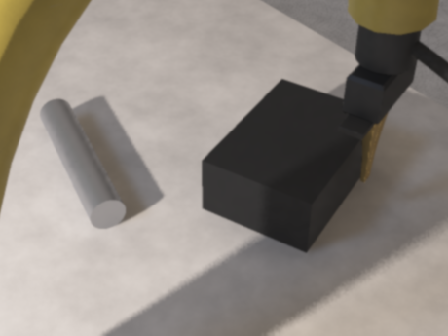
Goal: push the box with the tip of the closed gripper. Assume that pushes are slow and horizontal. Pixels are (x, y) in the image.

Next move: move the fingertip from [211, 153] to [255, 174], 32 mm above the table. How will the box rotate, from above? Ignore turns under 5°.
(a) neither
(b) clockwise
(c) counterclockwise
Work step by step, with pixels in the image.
In the image, it goes mostly right.
The center of mass is at [293, 159].
The push's line passes below the center of mass.
Pushing right, below the center of mass, turns it counterclockwise.
Answer: c
